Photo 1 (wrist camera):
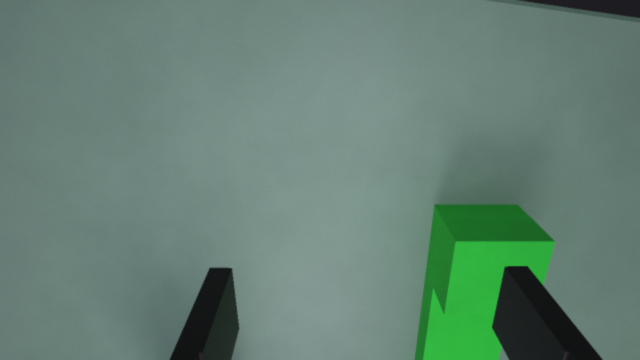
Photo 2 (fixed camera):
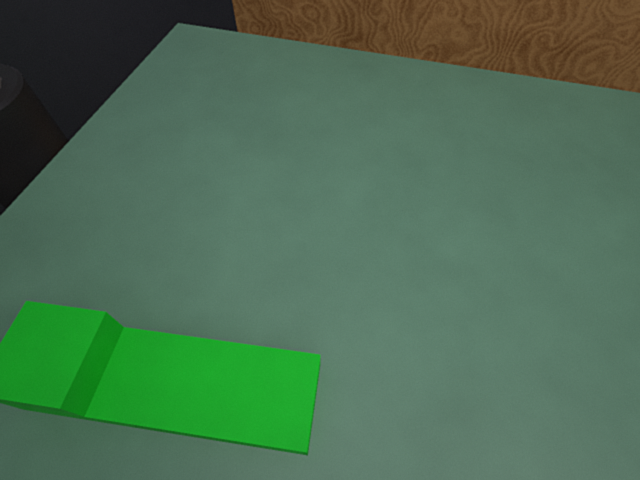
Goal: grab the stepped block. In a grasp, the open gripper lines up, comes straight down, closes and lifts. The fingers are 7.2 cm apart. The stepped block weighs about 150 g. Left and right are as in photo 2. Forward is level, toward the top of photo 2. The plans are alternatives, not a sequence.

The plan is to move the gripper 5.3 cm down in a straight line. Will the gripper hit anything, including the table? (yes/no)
no

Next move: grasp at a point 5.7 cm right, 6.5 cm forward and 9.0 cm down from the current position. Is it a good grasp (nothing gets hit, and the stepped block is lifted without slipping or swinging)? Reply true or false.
true

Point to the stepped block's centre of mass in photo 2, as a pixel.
[141, 375]

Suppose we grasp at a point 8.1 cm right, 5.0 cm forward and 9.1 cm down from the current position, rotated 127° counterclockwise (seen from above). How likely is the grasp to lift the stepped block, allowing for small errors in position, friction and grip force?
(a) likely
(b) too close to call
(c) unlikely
c

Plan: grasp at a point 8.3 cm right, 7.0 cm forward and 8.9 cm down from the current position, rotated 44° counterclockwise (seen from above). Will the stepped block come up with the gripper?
No

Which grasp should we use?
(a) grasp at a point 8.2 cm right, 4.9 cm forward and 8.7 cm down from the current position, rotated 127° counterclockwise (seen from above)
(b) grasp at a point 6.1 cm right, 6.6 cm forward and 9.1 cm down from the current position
(b)

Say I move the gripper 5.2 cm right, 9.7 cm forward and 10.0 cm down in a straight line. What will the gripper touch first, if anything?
The stepped block

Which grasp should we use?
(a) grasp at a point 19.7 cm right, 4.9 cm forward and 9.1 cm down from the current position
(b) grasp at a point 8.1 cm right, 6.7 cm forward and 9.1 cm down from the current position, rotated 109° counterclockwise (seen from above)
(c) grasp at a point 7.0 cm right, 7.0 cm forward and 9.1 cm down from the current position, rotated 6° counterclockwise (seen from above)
(c)

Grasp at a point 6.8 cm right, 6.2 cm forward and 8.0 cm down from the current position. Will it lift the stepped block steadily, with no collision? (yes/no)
yes

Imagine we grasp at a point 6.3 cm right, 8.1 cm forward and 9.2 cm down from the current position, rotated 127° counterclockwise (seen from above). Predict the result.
A finger hits the stepped block on the way in.

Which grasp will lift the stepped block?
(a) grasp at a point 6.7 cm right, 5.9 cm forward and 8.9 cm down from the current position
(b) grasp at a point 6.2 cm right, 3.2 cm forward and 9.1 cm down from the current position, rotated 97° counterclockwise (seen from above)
(a)

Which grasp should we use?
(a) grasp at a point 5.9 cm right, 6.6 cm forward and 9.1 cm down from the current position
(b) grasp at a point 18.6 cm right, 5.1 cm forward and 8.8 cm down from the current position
(a)
